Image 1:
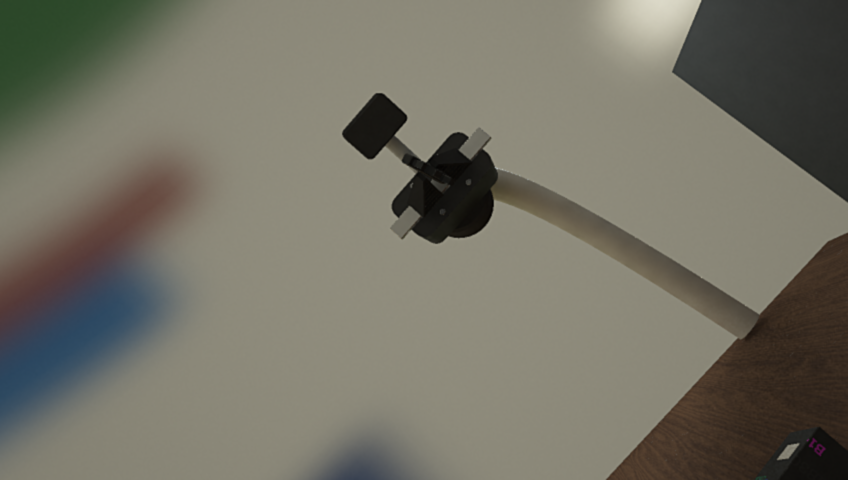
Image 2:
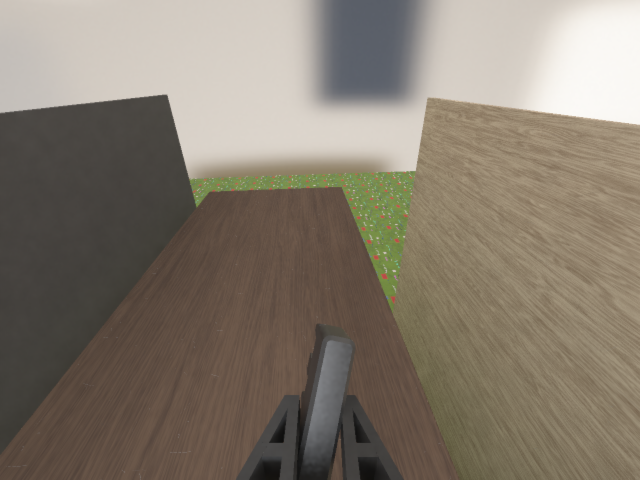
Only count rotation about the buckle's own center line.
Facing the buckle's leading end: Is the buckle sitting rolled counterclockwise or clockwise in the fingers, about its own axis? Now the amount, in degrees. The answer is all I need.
counterclockwise, 12.3°
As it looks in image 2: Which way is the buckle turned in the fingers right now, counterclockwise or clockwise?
clockwise
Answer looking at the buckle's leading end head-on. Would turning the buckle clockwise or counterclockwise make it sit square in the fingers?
clockwise
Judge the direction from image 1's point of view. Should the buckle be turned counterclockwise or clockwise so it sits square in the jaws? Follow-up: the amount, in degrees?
clockwise, 12.3°
